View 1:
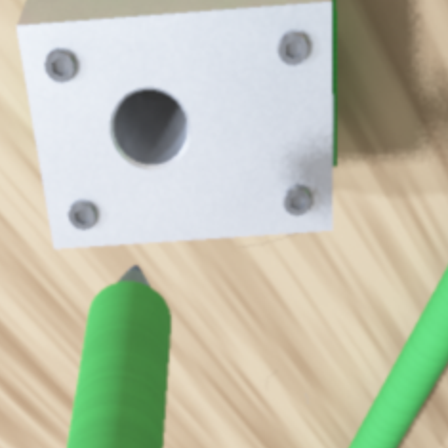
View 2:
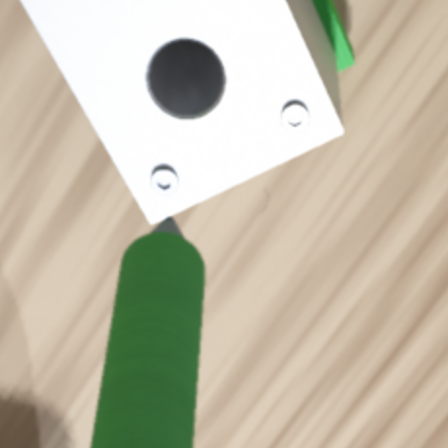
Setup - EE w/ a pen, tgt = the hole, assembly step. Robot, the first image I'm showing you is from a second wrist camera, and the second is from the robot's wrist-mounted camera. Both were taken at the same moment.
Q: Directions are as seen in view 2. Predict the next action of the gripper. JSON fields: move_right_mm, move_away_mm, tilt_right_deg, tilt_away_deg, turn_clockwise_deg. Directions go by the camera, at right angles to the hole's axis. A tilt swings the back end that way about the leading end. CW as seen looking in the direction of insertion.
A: {"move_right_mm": 0.1, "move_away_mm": 0.3, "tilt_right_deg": 0, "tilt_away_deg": 0, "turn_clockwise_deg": 0}
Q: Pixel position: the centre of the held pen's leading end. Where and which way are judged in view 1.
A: (135, 268)
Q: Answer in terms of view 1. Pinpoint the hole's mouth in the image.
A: (150, 129)
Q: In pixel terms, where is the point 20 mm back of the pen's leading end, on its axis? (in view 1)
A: (126, 350)
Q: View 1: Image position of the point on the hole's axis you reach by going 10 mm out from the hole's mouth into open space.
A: (147, 156)
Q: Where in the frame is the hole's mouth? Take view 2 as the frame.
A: (186, 79)
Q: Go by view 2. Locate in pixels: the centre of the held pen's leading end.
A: (169, 218)
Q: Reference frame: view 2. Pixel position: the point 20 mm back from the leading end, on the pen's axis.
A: (159, 303)
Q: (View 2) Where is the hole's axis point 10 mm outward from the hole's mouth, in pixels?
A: (182, 107)
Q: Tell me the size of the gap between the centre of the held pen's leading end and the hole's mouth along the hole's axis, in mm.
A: 43.8 mm
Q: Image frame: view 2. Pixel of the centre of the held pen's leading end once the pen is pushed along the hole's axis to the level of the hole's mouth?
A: (185, 77)
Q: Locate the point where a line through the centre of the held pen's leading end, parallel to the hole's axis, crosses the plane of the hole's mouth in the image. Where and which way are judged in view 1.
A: (152, 130)
